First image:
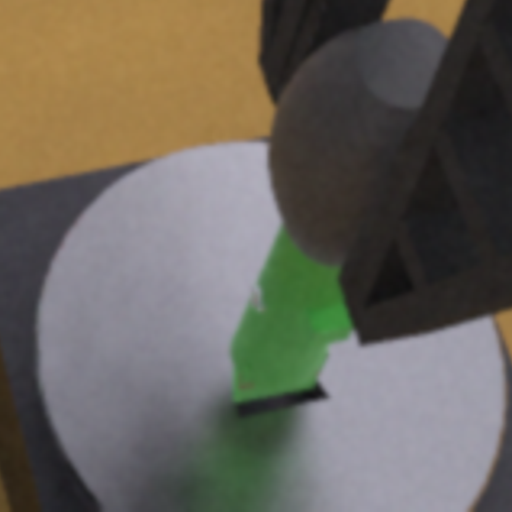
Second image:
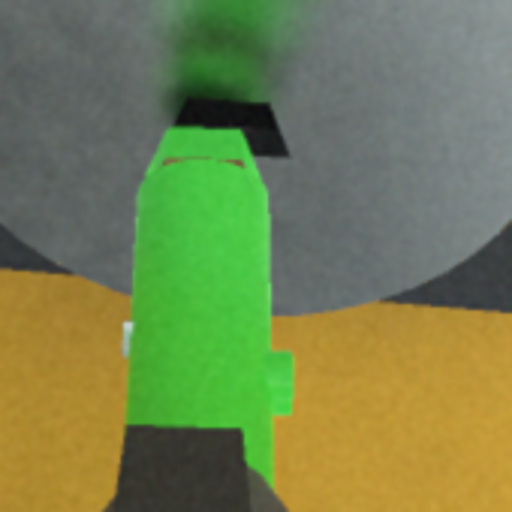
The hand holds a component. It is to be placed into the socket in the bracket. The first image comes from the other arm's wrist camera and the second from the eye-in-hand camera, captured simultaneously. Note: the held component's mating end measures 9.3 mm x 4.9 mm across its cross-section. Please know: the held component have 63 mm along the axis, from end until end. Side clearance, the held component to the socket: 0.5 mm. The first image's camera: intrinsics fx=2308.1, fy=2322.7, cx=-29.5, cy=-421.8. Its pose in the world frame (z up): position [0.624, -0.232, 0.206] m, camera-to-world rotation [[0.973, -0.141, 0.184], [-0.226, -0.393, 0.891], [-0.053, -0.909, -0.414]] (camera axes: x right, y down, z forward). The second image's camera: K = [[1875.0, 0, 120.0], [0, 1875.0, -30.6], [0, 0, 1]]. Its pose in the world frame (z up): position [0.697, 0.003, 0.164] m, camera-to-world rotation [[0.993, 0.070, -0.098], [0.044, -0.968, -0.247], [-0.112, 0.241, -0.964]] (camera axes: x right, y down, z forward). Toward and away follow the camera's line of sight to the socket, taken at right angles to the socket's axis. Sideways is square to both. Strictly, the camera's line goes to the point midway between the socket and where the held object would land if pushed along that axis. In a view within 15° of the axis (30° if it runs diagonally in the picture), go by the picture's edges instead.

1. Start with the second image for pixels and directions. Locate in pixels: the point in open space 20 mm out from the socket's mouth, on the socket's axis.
(206,311)
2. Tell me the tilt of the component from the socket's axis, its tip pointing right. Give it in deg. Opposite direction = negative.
-4
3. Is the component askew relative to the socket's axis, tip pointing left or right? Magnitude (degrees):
4 deg left
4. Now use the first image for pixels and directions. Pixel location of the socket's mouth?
(276,382)
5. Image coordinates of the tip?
(265,374)
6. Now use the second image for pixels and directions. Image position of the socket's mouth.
(227,127)
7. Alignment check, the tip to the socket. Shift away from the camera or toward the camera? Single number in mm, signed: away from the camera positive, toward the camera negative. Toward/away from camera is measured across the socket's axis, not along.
-0.1
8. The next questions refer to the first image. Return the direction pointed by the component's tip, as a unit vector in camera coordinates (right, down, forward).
[-0.11, 0.69, 0.72]
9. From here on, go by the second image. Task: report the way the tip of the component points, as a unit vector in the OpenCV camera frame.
[0.05, -0.61, 0.79]
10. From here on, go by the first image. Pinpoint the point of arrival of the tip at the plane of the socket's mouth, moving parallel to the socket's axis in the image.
(262,386)
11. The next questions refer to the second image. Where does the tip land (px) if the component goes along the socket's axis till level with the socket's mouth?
(206,125)
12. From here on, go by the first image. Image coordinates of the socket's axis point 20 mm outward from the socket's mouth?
(303,300)
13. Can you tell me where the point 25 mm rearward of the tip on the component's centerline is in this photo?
(315,265)
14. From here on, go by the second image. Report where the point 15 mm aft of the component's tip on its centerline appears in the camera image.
(201,288)
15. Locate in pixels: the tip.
(203,150)
